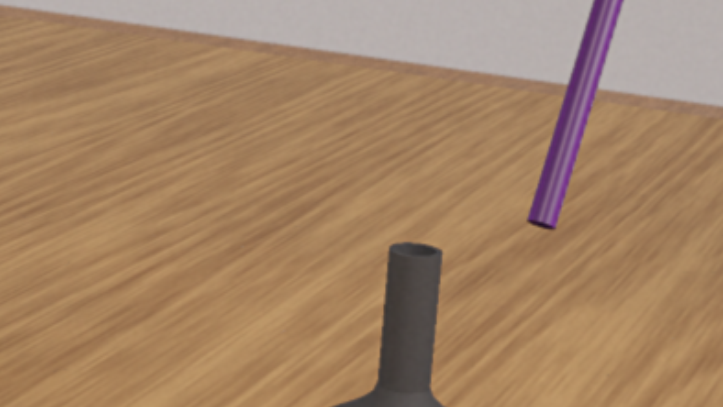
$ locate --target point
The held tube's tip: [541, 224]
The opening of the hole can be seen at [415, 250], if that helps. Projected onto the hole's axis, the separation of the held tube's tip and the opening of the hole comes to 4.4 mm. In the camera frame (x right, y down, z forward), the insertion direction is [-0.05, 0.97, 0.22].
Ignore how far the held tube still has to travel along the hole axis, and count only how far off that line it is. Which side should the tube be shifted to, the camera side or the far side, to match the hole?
The camera side, 15.5 mm.
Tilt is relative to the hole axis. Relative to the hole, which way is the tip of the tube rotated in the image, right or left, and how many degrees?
Left, 11.1 degrees
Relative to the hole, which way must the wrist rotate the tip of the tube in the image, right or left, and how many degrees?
Right, 11.1 degrees
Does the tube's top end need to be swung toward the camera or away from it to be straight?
The top end needs to be swung toward the camera.
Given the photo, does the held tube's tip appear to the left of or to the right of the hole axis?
Right
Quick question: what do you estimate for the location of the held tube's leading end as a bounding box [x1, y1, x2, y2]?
[526, 219, 555, 230]
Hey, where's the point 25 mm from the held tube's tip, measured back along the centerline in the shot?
[572, 120]
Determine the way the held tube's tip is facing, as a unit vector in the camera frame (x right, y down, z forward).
[-0.33, 0.92, -0.19]
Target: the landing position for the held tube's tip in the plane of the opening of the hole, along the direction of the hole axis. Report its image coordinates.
[539, 243]
